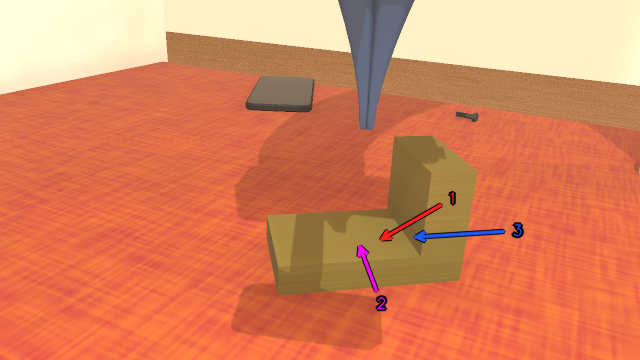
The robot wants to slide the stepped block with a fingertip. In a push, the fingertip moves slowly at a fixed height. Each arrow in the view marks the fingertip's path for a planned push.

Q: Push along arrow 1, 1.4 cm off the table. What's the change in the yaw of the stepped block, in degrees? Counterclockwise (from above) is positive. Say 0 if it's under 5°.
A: 7

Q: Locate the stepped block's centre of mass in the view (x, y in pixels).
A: (386, 224)
